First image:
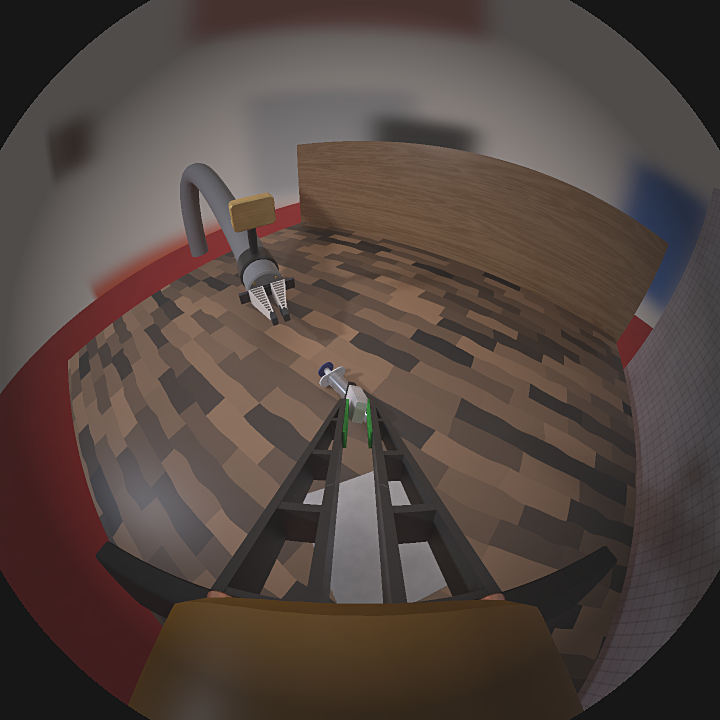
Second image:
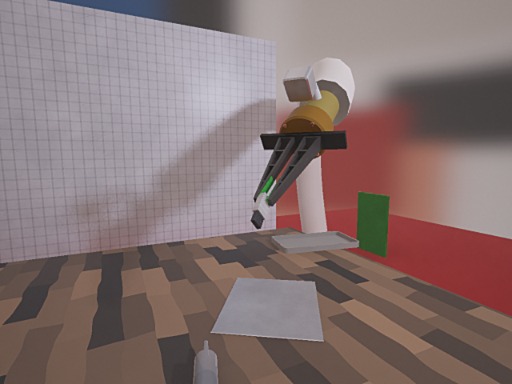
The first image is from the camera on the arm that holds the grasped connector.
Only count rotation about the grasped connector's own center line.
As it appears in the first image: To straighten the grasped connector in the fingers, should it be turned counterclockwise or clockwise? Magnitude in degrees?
Counterclockwise, 14°
